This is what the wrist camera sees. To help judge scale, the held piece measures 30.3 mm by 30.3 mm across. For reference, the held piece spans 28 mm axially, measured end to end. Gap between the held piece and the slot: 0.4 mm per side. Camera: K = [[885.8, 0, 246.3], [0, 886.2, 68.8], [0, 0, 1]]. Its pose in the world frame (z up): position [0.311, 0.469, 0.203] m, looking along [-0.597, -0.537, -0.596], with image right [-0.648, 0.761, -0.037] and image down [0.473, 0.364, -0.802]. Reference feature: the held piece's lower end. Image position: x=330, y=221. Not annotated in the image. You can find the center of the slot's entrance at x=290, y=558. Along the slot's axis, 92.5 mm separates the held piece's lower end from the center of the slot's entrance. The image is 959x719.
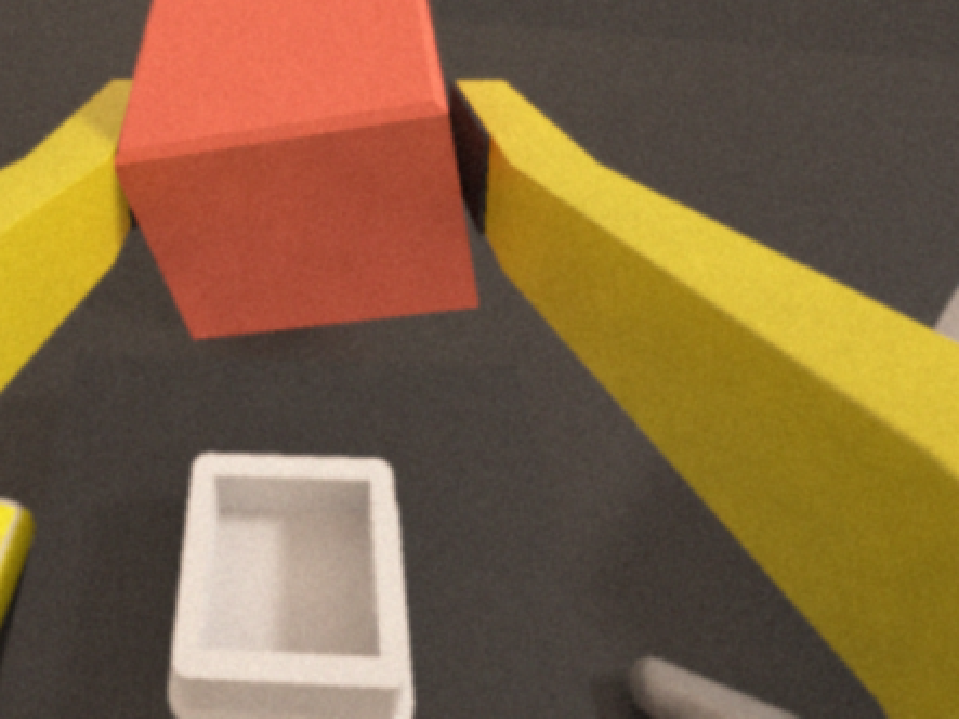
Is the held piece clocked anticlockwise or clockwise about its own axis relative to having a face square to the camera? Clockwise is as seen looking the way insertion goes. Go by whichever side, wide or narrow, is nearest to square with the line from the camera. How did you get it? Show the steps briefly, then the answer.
Across its leading end, its midline runs from x=215, y=237 to x=451, y=205
Square to the camera, that would run from x=215, y=253 to x=446, y=189
So it's rolled about 11° clockwise
So: Clockwise
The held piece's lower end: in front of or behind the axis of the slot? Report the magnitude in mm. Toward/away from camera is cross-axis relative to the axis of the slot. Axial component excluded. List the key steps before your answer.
Leading end at x=330, y=221, slot at x=290, y=558
Gap along the axis ≈ 92.5 mm
Pushed straight in, it lands at x=320, y=579
Its miss has a component of 19.2 px toward the viewer
Scale that way ≈ 5.73 px/mm
Offset = 19.2 / 5.73 = 3.4 mm
So: 3.4 mm in front
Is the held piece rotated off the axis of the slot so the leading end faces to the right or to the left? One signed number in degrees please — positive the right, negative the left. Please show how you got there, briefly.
Leading end at x=330, y=221
20 mm back along its center line: x=293, y=93
If it were straight, that would be at x=333, y=89
The difference has a component of 40.5 px to the left
At about 9.49 px/mm, that's 40.5 / 9.49 = 4.3 mm
Its top leans asin(4.3 / 20) = 12° that way, so its leading end points to the right
So: 12
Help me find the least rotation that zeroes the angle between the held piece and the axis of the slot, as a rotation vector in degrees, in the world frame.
[-9, -8, 0]
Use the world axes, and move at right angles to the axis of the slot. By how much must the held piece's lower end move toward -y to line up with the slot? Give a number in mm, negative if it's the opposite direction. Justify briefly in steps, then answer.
Move to the right ≈ -5.5 mm, along [-0.60, 0.80, 0.00]
Move away from the viewer ≈ 3.3 mm, along [-0.80, -0.60, 0.00]
y: -5.5 × 0.8 + 3.3 × -0.6 = -6.4 mm
So: 6.4
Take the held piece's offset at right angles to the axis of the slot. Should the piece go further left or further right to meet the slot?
left
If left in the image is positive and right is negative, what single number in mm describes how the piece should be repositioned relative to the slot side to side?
+5.5 mm
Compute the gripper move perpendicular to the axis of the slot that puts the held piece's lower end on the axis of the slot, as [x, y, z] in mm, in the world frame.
[0.6, -6.4, 0.0]
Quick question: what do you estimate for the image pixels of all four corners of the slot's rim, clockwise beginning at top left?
x=214, y=474, x=370, y=480, x=380, y=657, x=198, y=648
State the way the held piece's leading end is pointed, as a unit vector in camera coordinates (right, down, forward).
[0.25, 0.78, 0.58]
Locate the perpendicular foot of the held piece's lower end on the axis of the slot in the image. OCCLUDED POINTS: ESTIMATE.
x=284, y=200
